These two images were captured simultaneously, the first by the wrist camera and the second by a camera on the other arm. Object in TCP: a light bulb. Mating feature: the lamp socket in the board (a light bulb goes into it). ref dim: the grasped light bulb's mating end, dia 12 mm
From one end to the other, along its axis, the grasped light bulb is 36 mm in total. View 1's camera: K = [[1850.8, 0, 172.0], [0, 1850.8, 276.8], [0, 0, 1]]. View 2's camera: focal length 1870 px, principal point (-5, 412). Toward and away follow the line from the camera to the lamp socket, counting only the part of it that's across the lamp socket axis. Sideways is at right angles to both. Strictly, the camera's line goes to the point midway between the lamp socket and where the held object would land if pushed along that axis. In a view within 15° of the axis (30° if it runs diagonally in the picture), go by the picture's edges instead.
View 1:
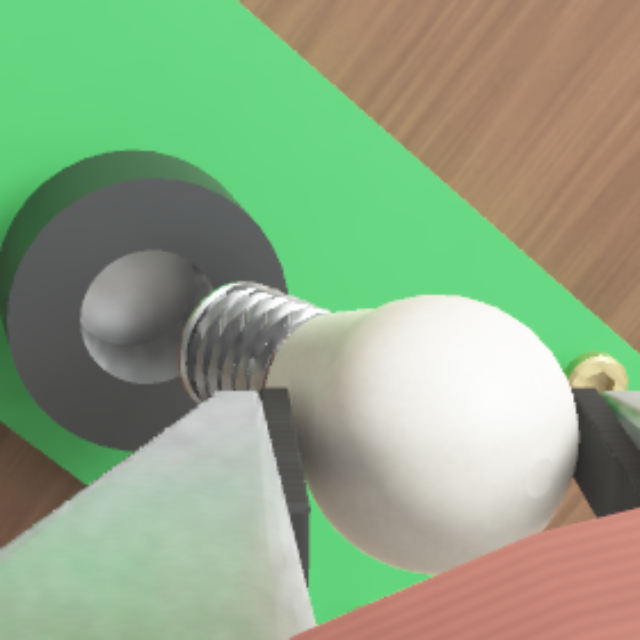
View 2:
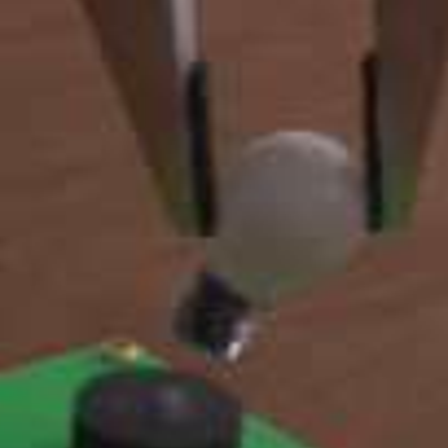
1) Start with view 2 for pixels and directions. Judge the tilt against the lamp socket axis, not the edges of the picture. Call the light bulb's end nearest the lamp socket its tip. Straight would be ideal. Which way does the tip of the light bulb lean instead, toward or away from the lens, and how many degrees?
Away from the lens, 5°

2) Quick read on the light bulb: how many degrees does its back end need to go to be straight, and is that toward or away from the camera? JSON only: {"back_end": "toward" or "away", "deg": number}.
{"back_end": "away", "deg": 5}

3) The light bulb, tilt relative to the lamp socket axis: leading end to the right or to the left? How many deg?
27 deg left

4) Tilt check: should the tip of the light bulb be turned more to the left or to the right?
right

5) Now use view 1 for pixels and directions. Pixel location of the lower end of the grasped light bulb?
(228, 345)

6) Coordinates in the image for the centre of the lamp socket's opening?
(149, 317)

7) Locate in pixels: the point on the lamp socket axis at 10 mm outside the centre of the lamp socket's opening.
(167, 350)

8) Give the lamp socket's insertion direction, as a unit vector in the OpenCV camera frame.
[-0.17, -0.26, 0.95]

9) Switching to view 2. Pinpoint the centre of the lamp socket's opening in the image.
(158, 405)

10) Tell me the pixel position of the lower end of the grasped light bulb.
(199, 335)

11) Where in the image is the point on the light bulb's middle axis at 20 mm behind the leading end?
(273, 234)

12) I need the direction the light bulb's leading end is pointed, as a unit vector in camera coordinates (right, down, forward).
[-0.47, 0.70, 0.53]

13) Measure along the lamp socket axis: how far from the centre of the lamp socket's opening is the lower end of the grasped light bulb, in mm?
12 mm

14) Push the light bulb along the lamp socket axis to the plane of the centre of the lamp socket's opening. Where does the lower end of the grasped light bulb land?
(191, 407)

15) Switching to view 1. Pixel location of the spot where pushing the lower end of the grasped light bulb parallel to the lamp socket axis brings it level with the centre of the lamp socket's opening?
(202, 305)
